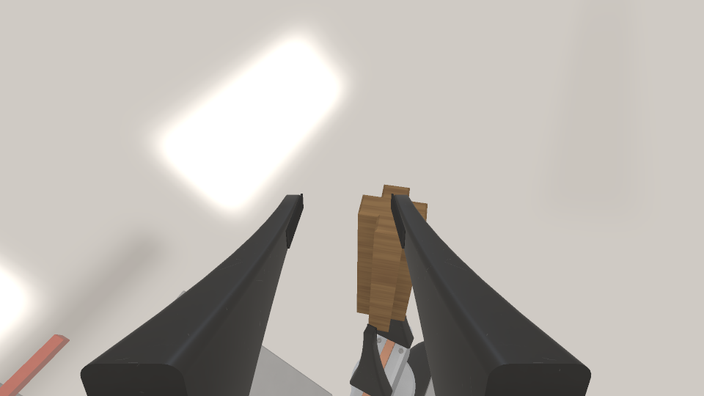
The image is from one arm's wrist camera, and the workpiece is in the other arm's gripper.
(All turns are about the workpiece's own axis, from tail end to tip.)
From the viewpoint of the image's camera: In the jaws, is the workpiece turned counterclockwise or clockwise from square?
Counterclockwise

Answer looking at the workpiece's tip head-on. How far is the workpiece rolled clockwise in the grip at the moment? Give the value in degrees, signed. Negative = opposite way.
-16.3

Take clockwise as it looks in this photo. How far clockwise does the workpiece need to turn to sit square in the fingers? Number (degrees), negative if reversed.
+16.3

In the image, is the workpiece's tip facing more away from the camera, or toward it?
Toward
